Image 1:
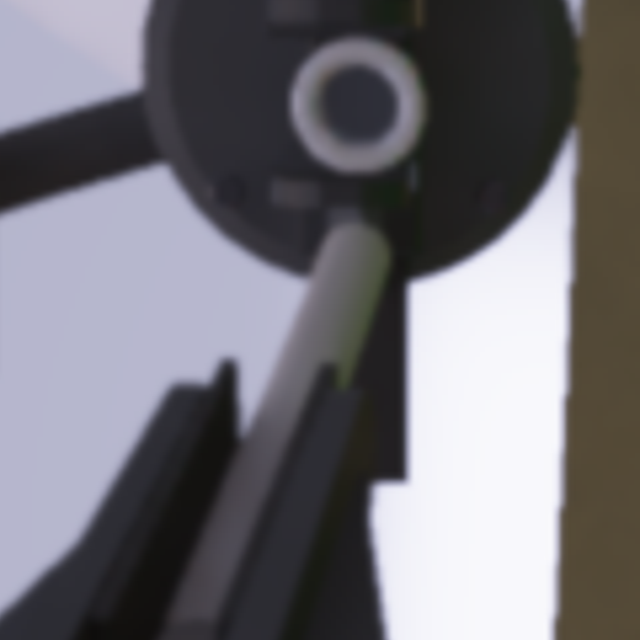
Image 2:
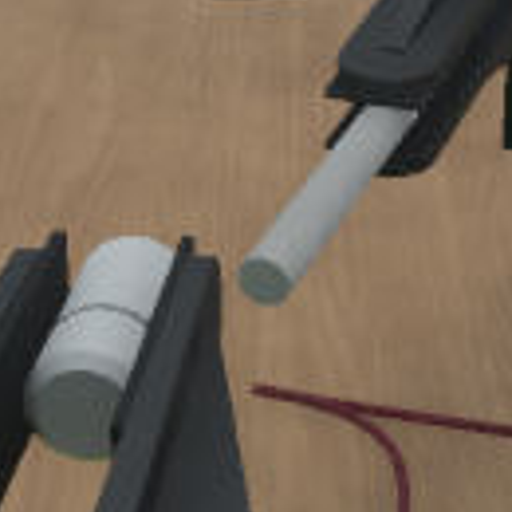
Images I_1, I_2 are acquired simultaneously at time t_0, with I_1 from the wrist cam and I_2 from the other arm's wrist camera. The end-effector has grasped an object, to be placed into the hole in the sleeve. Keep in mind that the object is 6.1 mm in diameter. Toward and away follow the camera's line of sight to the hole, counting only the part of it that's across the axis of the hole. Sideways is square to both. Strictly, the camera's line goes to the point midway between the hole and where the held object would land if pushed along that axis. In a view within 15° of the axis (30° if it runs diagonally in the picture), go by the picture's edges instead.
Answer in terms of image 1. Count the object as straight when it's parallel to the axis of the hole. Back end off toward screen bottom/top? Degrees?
Toward screen bottom, 16.2°

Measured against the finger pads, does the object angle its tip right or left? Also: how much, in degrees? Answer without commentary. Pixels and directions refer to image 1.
0.2° left

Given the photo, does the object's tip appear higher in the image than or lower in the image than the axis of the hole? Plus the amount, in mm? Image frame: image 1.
13.3 mm lower

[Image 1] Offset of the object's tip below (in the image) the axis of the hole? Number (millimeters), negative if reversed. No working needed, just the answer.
13.3

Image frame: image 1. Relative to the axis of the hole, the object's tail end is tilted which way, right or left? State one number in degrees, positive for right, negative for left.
-7.8
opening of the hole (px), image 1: (359, 106)
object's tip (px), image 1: (356, 254)
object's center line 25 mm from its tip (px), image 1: (312, 371)
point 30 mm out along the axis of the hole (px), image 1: (351, 120)
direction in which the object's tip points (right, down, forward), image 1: [-0.01, -0.50, 0.87]
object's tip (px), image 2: (263, 282)
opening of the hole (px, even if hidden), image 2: (137, 285)
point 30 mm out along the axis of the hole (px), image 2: (179, 180)
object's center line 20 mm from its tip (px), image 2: (328, 195)
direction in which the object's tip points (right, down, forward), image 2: [-0.28, 0.53, -0.80]
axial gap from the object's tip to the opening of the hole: 1.3 mm
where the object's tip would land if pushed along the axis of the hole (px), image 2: (262, 287)
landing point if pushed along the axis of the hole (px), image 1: (357, 253)

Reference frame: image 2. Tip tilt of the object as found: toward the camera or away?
As found, the tip is tilted 12.3° away from the camera.
